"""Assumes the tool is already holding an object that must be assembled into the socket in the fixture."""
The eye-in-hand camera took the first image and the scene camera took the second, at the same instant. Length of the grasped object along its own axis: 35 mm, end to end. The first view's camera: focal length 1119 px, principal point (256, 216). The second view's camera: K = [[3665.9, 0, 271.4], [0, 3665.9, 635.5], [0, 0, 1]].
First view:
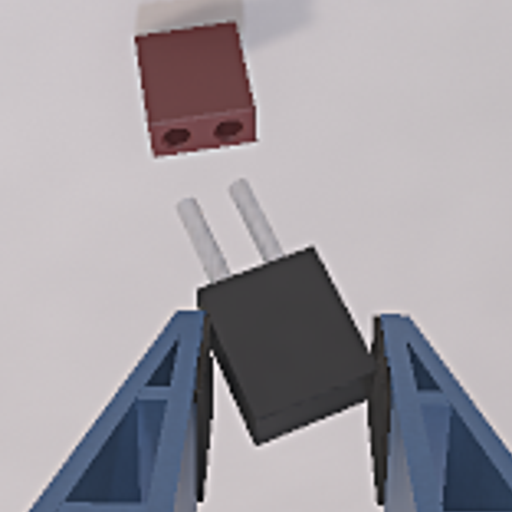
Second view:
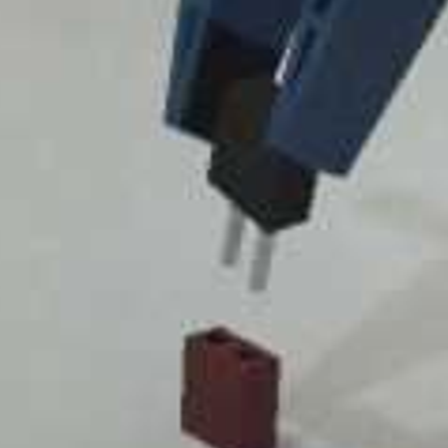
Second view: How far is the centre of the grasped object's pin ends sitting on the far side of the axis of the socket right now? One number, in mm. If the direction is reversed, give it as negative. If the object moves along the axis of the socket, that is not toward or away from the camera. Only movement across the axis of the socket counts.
1.8
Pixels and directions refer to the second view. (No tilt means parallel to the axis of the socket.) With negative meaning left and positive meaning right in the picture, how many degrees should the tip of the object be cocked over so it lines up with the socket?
6.7°
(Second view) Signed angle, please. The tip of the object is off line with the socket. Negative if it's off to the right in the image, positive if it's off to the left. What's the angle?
6.7°
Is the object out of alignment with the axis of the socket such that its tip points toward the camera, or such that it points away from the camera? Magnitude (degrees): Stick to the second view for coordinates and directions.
away, 12.4 deg
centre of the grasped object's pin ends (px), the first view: (211, 195)
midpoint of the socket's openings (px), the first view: (203, 134)
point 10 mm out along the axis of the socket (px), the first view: (213, 187)
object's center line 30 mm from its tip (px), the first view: (299, 374)
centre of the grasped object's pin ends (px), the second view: (242, 274)
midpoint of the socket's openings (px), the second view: (232, 345)
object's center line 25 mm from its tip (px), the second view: (266, 155)
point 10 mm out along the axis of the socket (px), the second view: (234, 293)
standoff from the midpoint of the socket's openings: 12.8 mm
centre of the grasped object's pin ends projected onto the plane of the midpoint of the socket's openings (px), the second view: (239, 342)
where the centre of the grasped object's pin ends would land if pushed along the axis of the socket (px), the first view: (199, 126)
